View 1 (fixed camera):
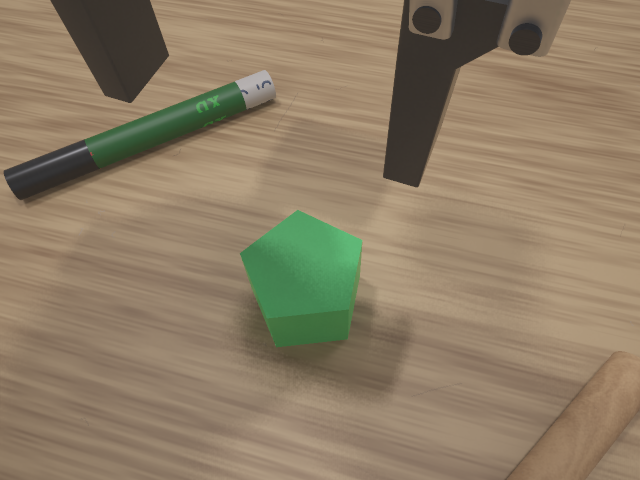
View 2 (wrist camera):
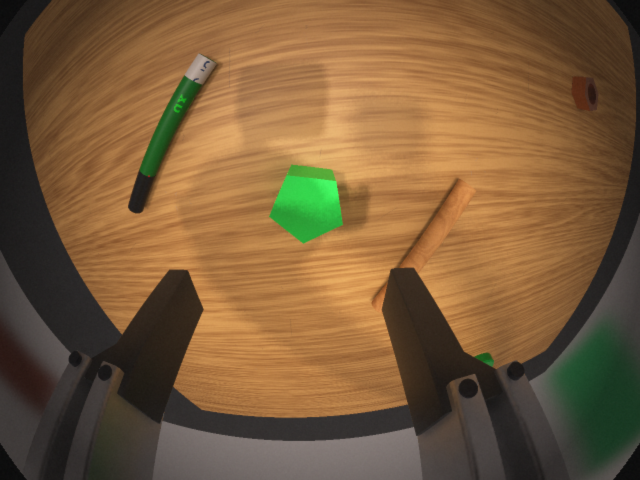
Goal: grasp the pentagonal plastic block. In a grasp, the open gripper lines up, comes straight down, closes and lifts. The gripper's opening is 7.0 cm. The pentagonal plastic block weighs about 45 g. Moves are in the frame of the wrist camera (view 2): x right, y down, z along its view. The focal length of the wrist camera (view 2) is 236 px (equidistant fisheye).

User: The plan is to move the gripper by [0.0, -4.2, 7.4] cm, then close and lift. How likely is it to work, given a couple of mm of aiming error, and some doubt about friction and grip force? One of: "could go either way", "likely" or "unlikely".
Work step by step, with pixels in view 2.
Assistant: Open fingertips: [250, 206] and [355, 204]
Their height above the table: 2.5 cm
Way in: clear.
The fingers overlap it by 0.7 cm from their tips.
Width at the pads: 4.7 cm
Once gripped, the pads press on it about 5° from head-on.
Weight: about 45 g
Center of mass: [307, 200], 0.2 cm horizontally from the middle of where it's gripped
The pads can hold that.
Answer: likely

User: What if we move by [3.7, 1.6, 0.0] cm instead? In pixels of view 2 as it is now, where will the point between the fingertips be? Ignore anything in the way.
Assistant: [389, 333]

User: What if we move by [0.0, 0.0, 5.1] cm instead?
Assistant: [299, 273]

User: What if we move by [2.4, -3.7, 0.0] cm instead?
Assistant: [356, 187]

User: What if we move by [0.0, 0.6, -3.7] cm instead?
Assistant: [263, 361]

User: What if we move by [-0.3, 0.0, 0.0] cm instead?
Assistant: [277, 293]

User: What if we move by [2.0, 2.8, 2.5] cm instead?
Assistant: [338, 338]

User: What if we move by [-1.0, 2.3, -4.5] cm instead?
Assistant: [217, 433]
